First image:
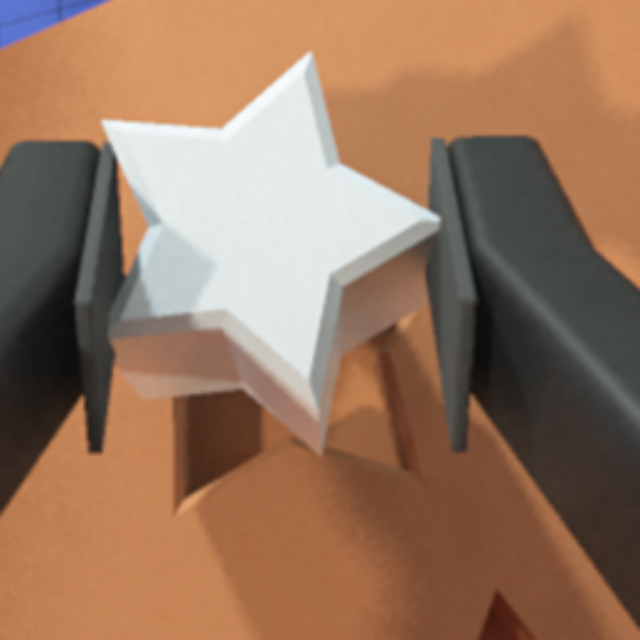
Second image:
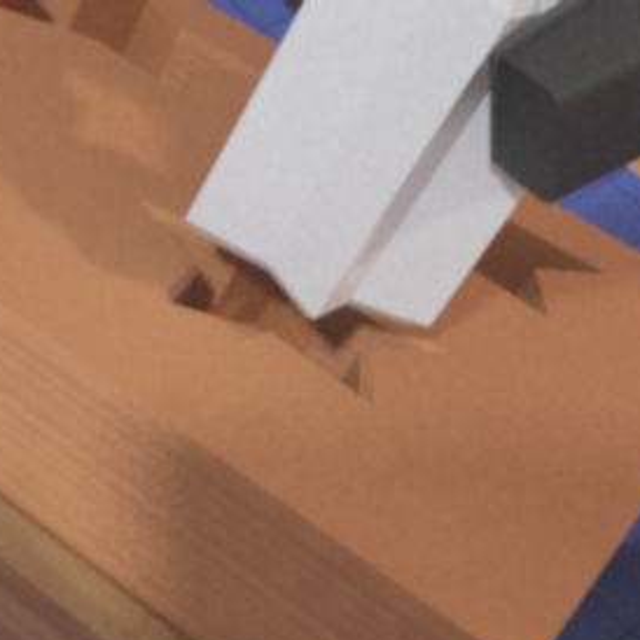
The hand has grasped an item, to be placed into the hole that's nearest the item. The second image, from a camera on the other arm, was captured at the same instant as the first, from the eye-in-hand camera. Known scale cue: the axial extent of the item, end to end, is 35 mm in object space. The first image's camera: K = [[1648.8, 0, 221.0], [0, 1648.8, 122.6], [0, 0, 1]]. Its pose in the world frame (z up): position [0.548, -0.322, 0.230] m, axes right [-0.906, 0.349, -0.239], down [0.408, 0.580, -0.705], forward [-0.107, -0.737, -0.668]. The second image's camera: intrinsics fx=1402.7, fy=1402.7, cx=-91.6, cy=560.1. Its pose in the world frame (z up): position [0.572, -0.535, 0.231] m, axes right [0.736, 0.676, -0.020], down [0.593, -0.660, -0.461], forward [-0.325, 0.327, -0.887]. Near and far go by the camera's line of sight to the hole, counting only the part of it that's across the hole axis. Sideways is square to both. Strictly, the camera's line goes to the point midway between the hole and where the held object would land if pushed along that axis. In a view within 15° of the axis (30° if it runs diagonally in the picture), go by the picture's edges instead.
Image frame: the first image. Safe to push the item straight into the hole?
Not yet. Roll the item 25° anticlockwise, as seen from its back end. Then slide it straight in.
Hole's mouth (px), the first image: [276, 330]
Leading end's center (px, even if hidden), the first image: [270, 308]
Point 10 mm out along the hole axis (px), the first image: [276, 309]
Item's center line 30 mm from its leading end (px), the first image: [257, 237]
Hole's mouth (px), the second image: [286, 294]
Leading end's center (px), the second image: [300, 263]
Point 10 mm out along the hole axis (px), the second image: [329, 218]
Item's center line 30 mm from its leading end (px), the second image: [457, 10]
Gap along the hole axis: 4.6 mm
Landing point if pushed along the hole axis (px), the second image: [281, 297]
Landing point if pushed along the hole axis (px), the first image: [270, 317]
